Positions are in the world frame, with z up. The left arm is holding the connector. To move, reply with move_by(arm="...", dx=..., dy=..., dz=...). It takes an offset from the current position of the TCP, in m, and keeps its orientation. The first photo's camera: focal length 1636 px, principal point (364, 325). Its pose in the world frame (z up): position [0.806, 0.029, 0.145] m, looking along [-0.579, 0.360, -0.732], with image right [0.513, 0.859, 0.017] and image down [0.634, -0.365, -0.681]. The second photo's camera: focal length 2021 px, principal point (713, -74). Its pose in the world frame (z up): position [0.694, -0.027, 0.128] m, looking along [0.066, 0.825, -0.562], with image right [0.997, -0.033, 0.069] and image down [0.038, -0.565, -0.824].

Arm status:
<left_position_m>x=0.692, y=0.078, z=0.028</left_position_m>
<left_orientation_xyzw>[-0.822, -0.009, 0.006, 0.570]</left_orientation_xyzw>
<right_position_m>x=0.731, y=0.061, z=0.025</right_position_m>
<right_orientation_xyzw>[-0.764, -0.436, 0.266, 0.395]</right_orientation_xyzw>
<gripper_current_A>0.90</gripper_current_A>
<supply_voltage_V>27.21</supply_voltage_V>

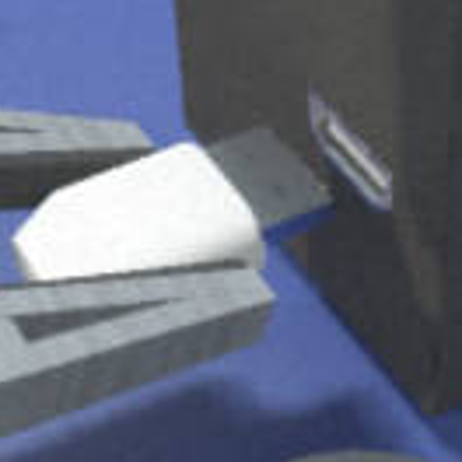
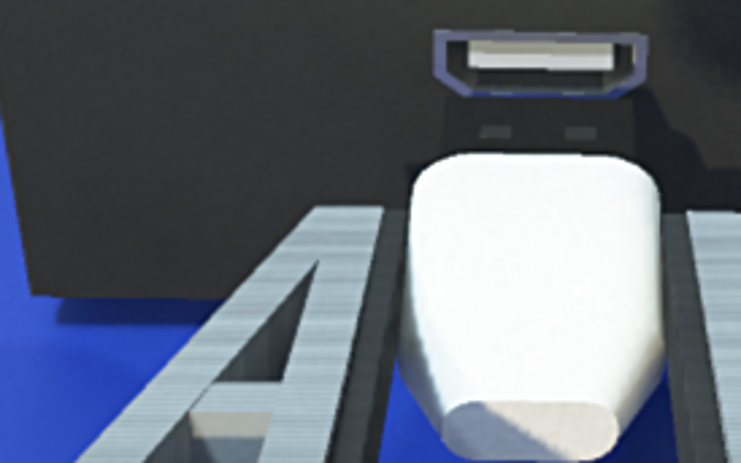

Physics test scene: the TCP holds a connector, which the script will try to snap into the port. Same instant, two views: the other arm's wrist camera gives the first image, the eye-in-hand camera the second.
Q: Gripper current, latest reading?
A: 0.90 A
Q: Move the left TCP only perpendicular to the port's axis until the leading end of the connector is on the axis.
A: move_by(arm="left", dx=0.000, dy=0.000, dz=0.000)
